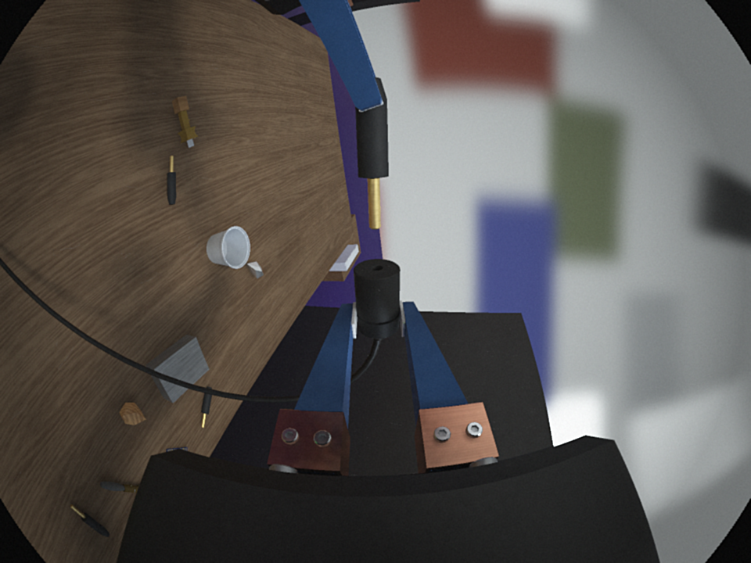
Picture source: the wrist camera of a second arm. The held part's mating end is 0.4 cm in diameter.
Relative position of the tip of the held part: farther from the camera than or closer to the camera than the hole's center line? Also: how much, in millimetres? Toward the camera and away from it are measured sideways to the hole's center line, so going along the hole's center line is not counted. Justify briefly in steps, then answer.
Leading end at (375, 228), hole at (376, 268)
Gap along the axis ≈ 16.3 mm
Pushed straight in, it lands at (376, 270)
Its miss has a component of 2.6 px closer to the camera
Scale that way ≈ 1.19 px/mm
Offset = 2.6 / 1.19 = 2.2 mm
Answer: closer, 2.2 mm

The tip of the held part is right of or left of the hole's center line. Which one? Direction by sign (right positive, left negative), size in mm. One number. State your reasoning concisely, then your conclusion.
Leading end at (375, 228), hole at (376, 268)
Gap along the axis ≈ 16.3 mm
Pushed straight in, it lands at (376, 270)
Its miss has a component of 0.6 px left
Scale that way ≈ 2.69 px/mm
Offset = 0.6 / 2.69 = 0.2 mm
Answer: -0.2

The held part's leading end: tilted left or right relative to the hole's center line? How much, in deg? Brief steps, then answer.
Leading end at (375, 228)
30 mm back along its center line: (372, 139)
If it were straight, that would be at (372, 139)
The difference has a component of 0.1 px left
At about 3.19 px/mm, that's 0.1 / 3.19 = 0.0 mm
Its tail end leans asin(0.0 / 30) = 0° that way
Answer: 0°
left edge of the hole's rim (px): (370, 268)
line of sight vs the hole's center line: 64°
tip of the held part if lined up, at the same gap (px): (375, 226)
